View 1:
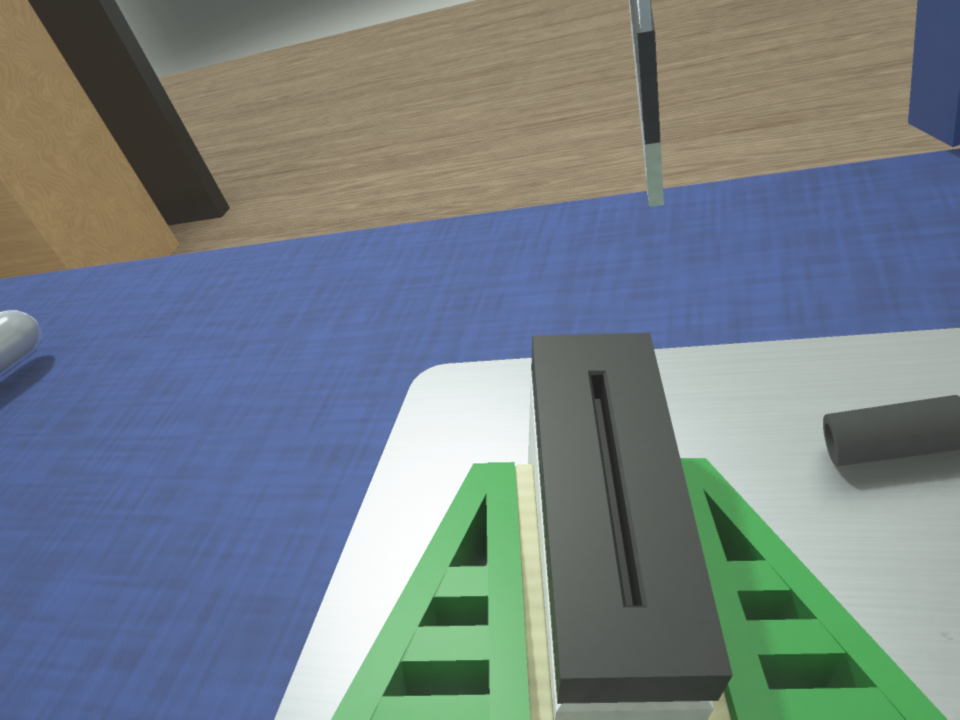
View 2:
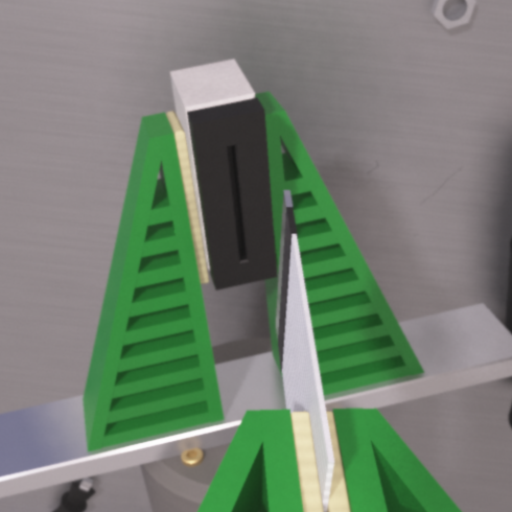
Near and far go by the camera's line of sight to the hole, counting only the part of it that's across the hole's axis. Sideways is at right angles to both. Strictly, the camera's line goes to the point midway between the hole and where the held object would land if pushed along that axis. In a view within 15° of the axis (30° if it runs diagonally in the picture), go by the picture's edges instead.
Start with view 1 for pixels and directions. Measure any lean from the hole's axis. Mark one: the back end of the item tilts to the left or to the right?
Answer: left
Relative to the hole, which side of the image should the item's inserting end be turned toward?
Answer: Left
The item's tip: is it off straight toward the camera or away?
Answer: Away, by 3°.
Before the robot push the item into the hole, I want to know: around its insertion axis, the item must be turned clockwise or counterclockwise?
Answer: Counterclockwise
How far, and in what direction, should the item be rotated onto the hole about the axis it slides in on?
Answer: 6 degrees counterclockwise
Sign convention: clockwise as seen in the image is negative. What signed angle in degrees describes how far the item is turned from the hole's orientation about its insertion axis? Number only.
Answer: -6
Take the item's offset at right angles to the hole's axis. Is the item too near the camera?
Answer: No
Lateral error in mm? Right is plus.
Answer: -2.1 mm
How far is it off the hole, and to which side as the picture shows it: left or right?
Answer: 2.1 mm to the left
